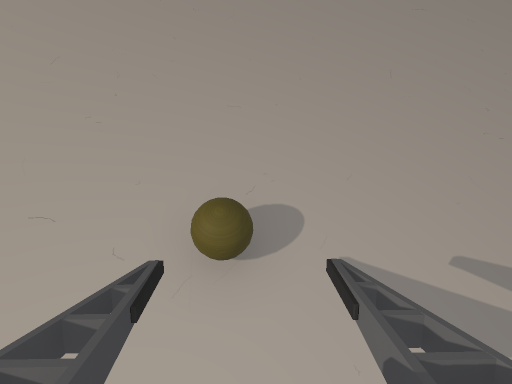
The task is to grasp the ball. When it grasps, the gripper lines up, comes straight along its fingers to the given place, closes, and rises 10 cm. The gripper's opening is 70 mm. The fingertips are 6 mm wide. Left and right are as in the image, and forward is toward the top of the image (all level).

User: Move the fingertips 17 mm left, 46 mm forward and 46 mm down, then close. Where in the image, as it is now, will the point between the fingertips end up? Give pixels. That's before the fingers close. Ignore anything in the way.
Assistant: (218, 231)

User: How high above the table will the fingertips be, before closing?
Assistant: 35 mm

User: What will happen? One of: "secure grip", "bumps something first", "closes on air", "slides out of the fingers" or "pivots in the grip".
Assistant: slides out of the fingers
